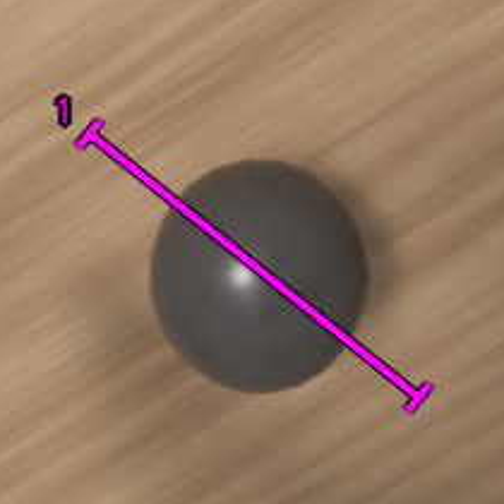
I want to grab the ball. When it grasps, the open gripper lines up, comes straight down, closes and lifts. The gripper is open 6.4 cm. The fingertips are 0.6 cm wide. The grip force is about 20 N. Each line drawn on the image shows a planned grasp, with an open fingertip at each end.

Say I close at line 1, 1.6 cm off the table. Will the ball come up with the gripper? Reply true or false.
true
